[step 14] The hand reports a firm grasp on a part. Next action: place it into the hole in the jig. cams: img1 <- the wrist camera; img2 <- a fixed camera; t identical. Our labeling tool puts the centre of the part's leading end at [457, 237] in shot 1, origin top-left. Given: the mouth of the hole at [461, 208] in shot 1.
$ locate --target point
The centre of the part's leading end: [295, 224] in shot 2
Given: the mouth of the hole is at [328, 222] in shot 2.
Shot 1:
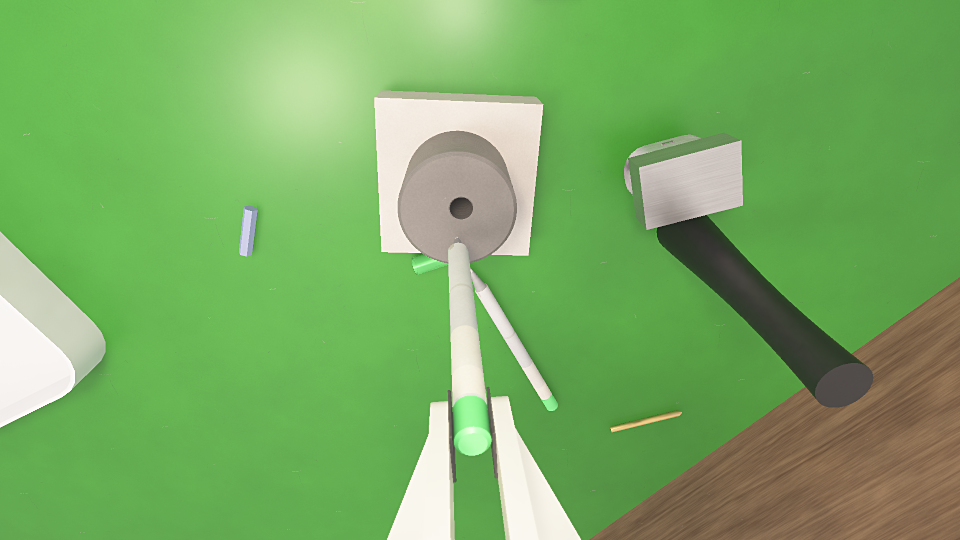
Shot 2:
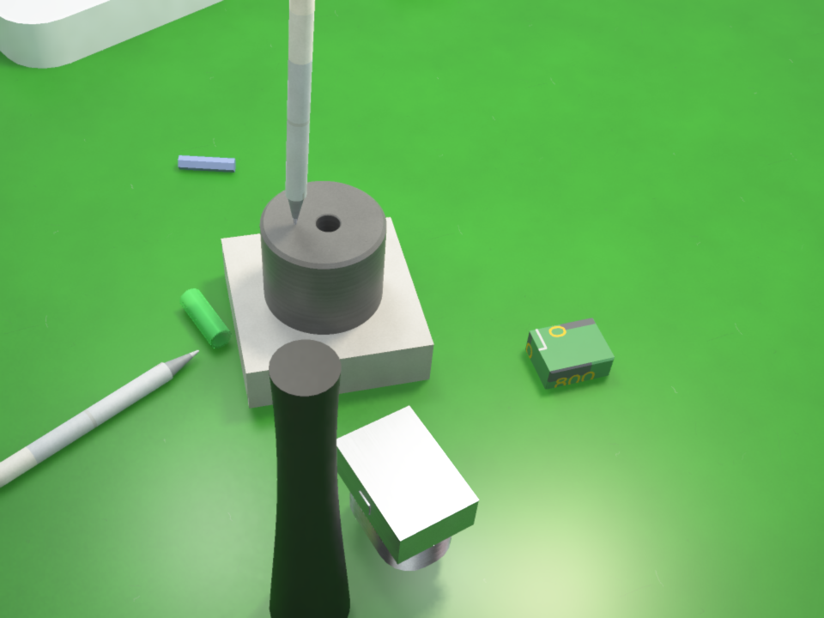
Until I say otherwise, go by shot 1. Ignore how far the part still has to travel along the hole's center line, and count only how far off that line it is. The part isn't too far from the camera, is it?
Yes, it is.
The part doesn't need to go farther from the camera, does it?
No, it doesn't.
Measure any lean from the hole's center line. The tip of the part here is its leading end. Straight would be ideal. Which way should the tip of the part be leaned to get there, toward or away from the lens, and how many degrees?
Toward the lens, 2.1°
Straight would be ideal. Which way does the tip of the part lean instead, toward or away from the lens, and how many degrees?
Away from the lens, 2.1°
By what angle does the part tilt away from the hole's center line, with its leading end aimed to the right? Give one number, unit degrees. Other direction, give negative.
-1.6
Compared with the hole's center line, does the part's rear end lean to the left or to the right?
right
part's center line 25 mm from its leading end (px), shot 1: [458, 258]
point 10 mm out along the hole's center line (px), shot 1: [461, 216]
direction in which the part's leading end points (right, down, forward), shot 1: [-0.07, -0.42, 0.90]
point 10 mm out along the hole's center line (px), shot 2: [328, 205]
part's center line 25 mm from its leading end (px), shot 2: [296, 181]
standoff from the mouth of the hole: 0.2 mm
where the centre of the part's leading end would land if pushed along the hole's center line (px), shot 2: [295, 224]
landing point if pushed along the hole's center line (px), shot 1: [457, 237]
